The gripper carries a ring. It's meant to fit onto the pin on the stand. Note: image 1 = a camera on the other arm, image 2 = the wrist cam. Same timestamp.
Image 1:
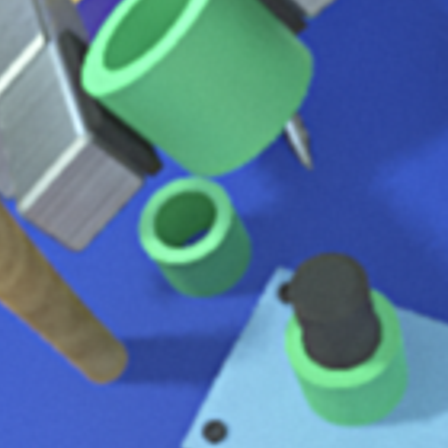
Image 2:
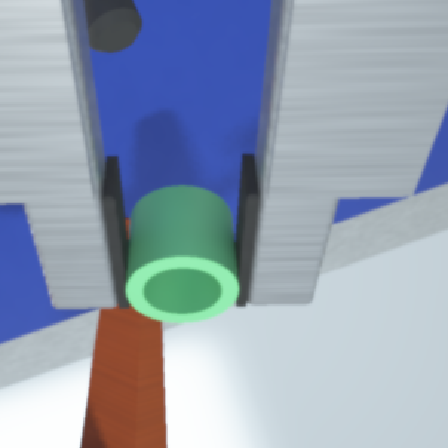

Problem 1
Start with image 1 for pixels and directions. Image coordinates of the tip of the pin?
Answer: (326, 280)
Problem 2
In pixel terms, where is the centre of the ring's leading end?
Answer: (245, 108)
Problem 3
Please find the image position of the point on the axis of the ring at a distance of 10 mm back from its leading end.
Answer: (195, 62)
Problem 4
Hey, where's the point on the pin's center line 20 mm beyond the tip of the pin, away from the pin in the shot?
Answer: (307, 214)
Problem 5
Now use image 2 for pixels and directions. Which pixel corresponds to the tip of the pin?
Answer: (117, 37)
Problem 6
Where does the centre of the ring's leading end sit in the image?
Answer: (181, 221)
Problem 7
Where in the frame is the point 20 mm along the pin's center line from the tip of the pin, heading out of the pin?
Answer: (149, 104)
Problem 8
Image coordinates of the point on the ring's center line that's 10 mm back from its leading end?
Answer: (181, 257)
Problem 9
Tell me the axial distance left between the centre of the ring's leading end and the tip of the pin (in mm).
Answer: 49.3
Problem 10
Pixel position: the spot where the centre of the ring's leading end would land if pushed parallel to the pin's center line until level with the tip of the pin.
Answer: (100, 45)
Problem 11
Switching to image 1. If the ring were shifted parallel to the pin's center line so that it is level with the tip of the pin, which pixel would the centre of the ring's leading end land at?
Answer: (306, 297)
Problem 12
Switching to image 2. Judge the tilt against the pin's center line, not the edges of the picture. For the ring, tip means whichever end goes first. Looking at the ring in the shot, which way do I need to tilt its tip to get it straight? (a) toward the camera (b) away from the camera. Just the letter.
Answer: a
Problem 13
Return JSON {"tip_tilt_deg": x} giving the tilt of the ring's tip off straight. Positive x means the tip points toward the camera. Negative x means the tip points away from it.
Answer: {"tip_tilt_deg": -24}
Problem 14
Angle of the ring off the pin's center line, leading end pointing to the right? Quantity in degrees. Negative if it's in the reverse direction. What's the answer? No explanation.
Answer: 17
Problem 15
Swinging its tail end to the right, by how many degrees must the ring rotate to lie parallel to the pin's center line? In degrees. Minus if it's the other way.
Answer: 17
